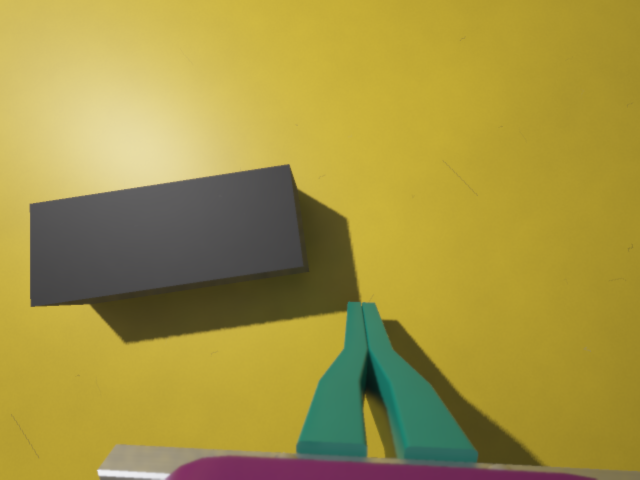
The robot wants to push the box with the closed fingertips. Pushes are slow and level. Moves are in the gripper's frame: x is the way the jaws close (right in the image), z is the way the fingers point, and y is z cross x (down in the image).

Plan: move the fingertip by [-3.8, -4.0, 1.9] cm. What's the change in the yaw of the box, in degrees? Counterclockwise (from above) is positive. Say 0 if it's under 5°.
26

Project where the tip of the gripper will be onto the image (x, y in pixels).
[260, 199]

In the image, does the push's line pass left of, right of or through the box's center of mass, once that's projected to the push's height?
Right of it

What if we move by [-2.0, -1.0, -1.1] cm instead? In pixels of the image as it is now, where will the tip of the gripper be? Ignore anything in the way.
[300, 311]

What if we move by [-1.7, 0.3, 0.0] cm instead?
[312, 328]

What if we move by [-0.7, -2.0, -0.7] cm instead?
[341, 276]
